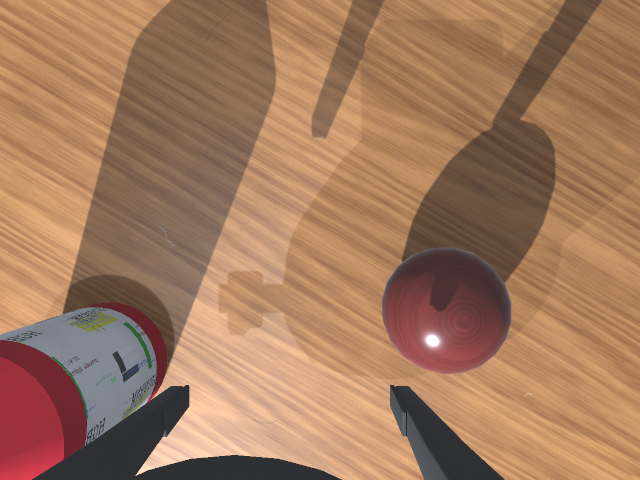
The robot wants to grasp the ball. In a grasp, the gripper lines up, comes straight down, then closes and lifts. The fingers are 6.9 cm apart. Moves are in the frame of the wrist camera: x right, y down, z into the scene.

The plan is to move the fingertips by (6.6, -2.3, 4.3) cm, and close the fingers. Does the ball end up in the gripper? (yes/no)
yes
